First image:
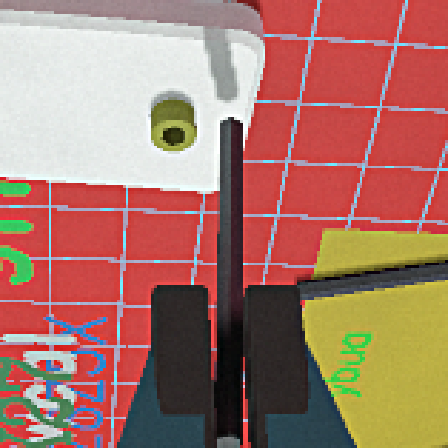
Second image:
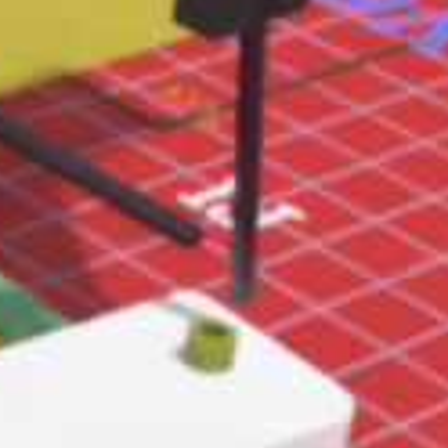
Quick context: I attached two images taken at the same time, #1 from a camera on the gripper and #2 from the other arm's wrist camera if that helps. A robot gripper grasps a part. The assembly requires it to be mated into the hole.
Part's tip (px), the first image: (230, 125)
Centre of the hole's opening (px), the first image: (173, 136)
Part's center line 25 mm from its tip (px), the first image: (230, 243)
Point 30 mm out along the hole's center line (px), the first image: (179, 299)
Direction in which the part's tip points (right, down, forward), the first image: [0.07, -0.70, 0.71]
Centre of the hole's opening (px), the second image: (213, 331)
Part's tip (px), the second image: (241, 301)
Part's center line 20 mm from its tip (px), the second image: (248, 154)
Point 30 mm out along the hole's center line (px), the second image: (253, 107)
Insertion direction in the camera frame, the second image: [-0.06, 0.79, 0.62]
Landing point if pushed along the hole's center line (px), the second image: (241, 303)
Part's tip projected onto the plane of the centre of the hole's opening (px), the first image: (230, 124)
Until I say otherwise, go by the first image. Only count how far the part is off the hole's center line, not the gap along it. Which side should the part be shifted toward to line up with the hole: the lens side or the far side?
the far side
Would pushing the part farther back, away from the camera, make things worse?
No
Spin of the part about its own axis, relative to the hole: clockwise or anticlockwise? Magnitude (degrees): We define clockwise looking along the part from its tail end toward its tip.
Unclear from this view: somewhere between 3 degrees clockwise and 30 degrees anticlockwise. A closer look or another angle would help.
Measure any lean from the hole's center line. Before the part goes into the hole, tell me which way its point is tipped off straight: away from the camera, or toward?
Away
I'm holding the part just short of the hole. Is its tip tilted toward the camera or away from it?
Away from the camera.
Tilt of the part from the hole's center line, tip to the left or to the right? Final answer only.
Right
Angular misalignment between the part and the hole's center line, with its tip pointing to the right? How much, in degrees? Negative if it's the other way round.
+3
